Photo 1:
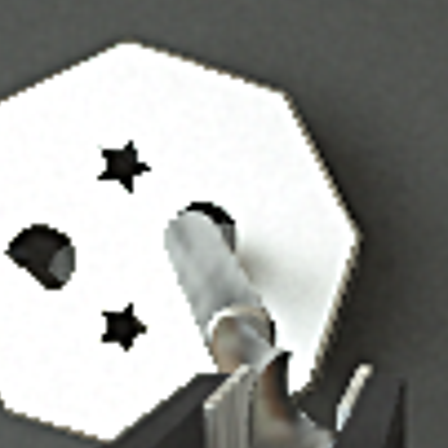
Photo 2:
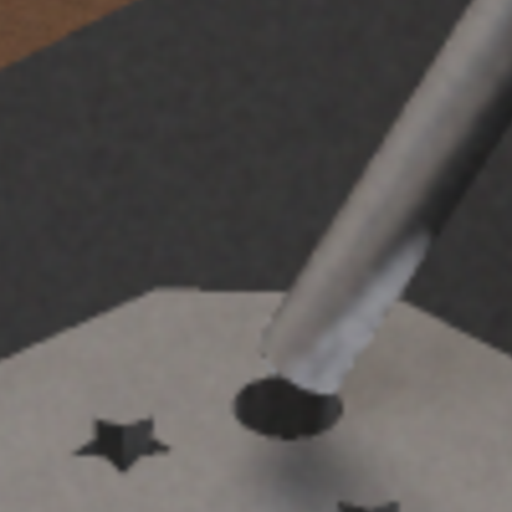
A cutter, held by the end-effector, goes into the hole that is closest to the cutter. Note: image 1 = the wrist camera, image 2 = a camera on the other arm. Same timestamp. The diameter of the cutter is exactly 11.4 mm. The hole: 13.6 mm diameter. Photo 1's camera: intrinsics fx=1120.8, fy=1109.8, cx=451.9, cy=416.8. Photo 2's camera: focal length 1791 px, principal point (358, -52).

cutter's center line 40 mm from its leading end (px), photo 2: (467, 100)
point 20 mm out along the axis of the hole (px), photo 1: (187, 220)
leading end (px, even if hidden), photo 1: (190, 237)
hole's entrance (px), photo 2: (287, 406)
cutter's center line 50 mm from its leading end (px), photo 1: (235, 326)
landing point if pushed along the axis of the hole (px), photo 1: (195, 241)
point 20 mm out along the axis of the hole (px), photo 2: (292, 263)
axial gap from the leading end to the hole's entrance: 6.6 mm
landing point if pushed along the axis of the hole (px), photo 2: (292, 416)

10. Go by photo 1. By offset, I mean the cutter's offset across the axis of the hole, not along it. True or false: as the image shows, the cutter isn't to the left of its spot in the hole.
False

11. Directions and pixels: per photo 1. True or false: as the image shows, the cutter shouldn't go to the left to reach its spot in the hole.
True
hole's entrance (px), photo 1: (203, 234)

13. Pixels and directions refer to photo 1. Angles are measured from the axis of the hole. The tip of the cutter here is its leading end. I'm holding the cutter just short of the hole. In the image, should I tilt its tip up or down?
Down

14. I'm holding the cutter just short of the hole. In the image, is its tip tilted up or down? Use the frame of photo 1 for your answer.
Up
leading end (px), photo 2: (294, 369)

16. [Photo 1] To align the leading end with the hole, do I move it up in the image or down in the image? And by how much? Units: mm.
up, 1.5 mm

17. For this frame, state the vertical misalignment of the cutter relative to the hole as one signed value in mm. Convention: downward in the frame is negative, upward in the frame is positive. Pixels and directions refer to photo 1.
-1.5 mm
